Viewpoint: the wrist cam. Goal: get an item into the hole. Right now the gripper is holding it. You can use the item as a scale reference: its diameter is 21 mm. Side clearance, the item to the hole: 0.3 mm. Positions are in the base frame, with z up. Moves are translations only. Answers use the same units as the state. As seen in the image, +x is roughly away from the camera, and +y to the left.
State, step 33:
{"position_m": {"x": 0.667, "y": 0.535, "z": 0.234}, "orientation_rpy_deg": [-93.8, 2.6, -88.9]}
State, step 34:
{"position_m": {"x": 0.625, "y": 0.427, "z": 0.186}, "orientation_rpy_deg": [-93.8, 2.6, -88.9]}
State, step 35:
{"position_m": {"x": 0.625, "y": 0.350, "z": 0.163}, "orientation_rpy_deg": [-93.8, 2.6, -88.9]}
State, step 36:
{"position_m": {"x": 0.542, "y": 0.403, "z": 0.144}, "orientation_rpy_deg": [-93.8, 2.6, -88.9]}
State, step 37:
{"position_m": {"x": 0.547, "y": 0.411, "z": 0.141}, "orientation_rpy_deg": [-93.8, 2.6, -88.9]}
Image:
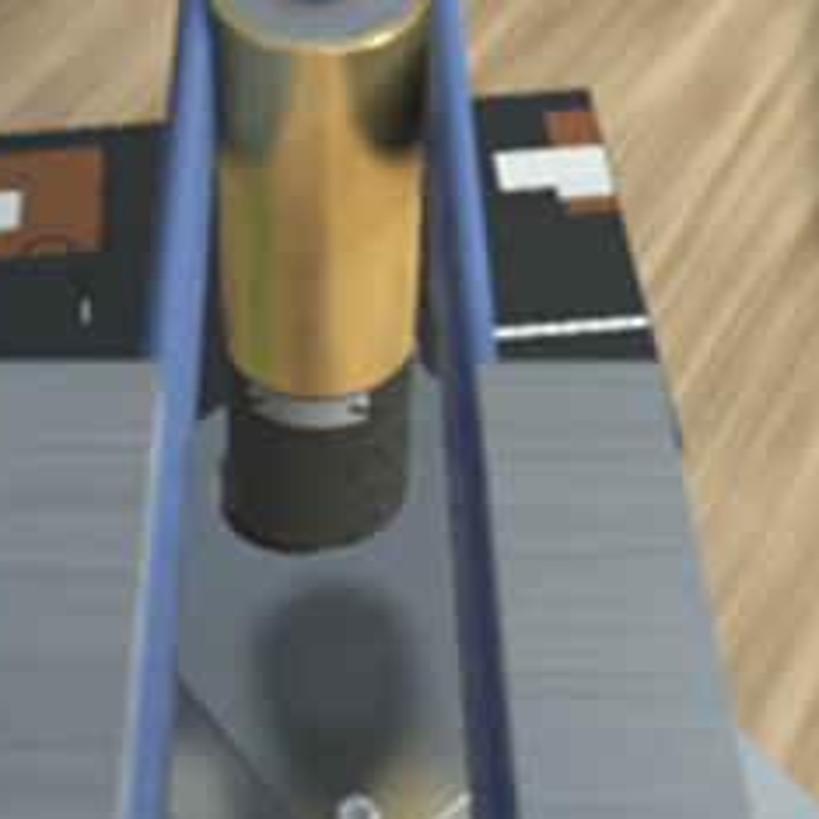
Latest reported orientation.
[-93.8, 2.6, -88.9]
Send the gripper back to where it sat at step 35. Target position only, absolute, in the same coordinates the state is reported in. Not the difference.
{"x": 0.625, "y": 0.350, "z": 0.163}
